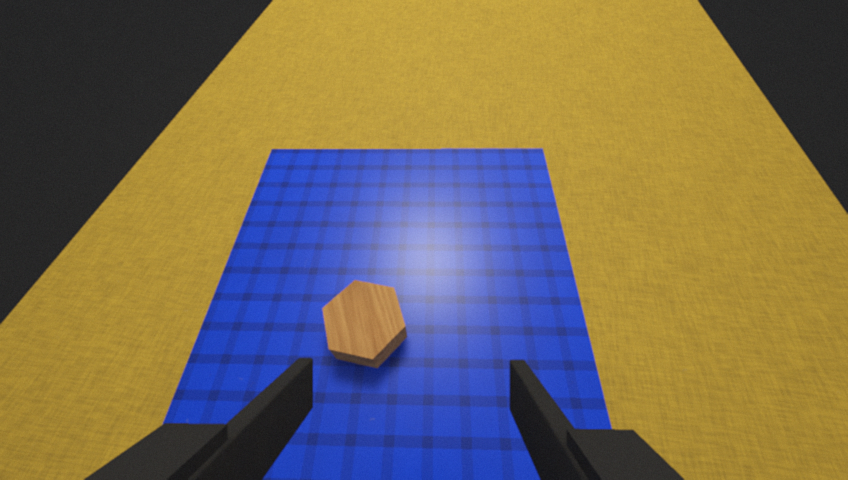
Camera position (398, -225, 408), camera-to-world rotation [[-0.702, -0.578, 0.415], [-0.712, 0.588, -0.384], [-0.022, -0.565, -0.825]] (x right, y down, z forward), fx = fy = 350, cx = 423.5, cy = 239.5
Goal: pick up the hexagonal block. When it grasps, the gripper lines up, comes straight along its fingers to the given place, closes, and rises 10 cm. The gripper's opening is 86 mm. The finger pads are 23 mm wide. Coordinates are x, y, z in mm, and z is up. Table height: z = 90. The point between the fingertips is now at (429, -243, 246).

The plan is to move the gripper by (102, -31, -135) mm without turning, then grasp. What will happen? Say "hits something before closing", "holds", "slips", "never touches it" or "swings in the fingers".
holds

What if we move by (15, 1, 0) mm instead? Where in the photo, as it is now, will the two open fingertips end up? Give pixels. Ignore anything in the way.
(292, 360) and (480, 361)

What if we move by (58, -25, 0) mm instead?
(290, 267) and (450, 268)

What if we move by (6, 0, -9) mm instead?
(311, 378) and (495, 379)

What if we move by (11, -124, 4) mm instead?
(478, 208) and (628, 207)
